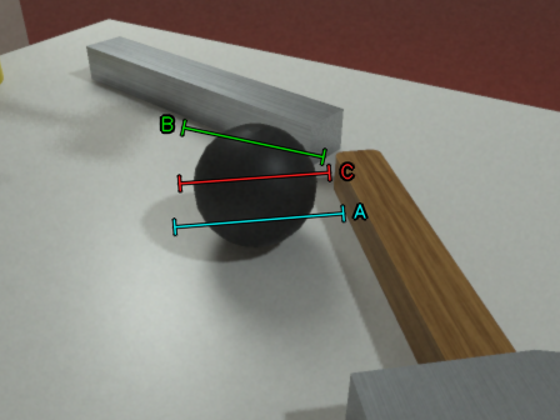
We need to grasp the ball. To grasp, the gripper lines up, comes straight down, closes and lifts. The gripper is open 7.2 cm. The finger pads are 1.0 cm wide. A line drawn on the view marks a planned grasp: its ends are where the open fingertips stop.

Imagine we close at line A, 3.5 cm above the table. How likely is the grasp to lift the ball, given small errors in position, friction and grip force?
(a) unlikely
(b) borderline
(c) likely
a
